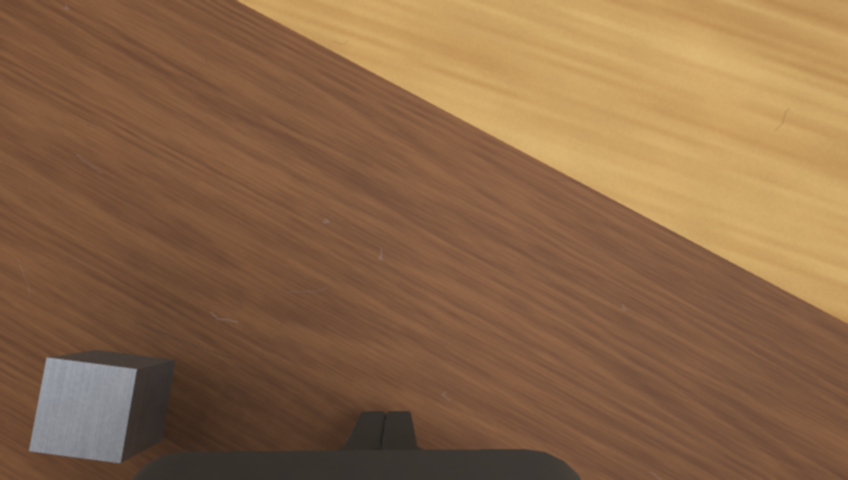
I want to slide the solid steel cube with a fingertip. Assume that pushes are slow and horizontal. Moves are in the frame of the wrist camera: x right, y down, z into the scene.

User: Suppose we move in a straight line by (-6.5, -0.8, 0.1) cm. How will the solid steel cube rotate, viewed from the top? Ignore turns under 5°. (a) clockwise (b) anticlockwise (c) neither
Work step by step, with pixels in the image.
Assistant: The push goes from (386, 440) to (127, 406).
In the image, it goes mostly left.
The center of mass is at (107, 401). Projected to the push's height, it's at (103, 403).
The push's line passes through the center of mass.
Pushing left, through the center of mass, slides it with almost no turn.
Answer: c
